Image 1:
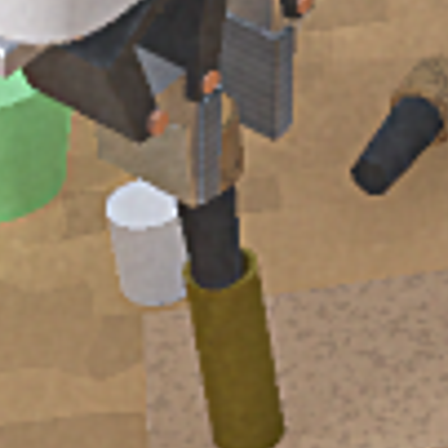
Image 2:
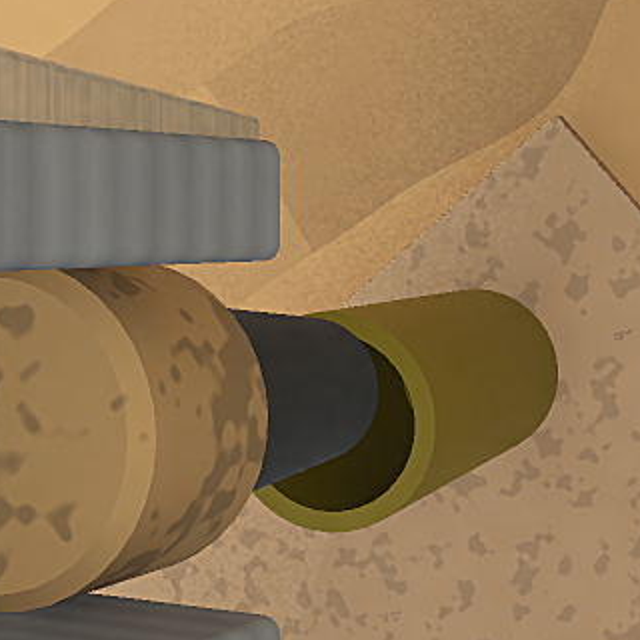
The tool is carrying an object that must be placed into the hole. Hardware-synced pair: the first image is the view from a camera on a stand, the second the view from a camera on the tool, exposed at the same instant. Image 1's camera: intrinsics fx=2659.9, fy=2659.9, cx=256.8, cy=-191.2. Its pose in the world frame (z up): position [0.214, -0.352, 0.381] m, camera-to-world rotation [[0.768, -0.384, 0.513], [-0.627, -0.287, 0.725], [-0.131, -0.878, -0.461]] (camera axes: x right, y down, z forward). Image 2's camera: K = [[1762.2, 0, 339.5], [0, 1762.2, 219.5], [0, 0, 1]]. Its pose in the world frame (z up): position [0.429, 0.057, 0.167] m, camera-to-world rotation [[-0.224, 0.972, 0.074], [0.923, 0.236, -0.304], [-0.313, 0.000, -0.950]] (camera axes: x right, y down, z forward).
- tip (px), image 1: (217, 273)
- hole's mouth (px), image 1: (220, 267)
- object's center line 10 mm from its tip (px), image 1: (211, 235)
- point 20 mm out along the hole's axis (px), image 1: (206, 188)
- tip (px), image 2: (310, 389)
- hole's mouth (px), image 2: (328, 422)
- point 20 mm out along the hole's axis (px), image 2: (223, 458)
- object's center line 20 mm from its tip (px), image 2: (185, 407)
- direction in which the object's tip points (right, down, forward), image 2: [0.36, 0.04, 0.93]
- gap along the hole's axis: 0.5 mm
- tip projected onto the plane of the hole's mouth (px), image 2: (313, 388)
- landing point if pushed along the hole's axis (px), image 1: (217, 275)
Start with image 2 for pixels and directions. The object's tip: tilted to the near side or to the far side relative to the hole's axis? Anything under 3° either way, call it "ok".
ok
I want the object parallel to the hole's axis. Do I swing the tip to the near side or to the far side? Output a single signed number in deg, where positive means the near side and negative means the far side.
-2
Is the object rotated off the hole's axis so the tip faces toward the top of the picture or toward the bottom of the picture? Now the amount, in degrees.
down, 3°
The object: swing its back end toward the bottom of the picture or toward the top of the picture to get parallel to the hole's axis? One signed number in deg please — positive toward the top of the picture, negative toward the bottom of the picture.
-3
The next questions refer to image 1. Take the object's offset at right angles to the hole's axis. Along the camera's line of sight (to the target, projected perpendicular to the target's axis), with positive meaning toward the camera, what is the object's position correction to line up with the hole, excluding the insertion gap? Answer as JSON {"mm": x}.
{"mm": -2.5}
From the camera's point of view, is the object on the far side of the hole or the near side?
The near side
